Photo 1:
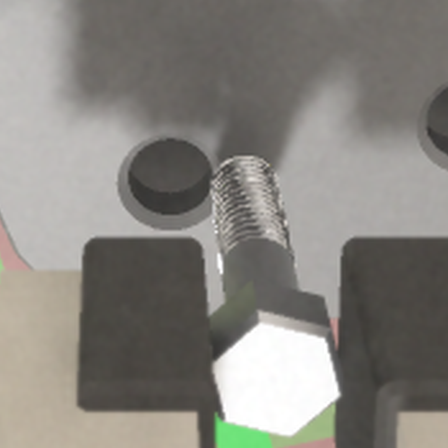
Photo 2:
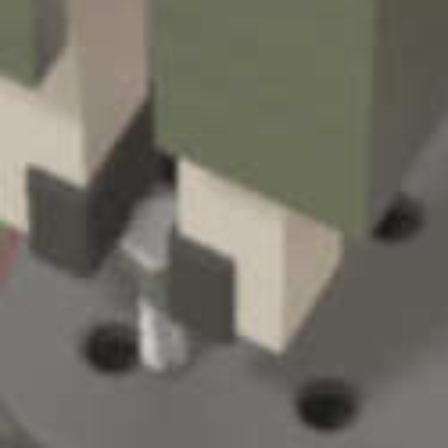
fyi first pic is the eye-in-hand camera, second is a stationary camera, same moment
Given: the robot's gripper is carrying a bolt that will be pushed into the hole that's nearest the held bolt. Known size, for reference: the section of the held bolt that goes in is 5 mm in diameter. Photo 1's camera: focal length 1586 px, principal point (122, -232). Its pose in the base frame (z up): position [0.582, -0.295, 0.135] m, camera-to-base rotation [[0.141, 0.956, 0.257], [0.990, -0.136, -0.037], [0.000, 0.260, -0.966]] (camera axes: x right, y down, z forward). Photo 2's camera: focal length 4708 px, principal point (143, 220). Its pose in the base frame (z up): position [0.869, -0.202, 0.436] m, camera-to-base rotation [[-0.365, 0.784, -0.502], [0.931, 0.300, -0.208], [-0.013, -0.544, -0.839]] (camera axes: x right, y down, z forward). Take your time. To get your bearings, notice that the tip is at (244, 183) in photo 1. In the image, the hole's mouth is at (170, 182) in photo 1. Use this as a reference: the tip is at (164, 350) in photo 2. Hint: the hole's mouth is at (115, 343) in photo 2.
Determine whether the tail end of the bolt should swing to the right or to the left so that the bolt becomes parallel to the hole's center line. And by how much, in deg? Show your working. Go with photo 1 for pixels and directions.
Tip at (244, 183)
20 mm back along its center line: (271, 354)
If it were straight, that would be at (268, 354)
The difference has a component of 2.8 px to the right
At about 16.64 px/mm, that's 2.8 / 16.64 = 0.2 mm
Its tail end leans asin(0.2 / 20) = 1° that way, so its tip points to the left
Answer: 1° left
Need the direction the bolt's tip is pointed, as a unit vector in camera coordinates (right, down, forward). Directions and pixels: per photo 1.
[-0.01, -0.26, 0.97]
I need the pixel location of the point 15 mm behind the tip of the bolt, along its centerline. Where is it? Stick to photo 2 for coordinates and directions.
(164, 270)
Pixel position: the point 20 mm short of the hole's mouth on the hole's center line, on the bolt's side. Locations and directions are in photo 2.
(111, 235)
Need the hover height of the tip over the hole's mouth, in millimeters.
1.7
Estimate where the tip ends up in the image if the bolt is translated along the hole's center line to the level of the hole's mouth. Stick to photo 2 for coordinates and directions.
(164, 358)
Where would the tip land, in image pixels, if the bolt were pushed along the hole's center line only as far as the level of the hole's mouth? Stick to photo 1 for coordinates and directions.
(242, 172)
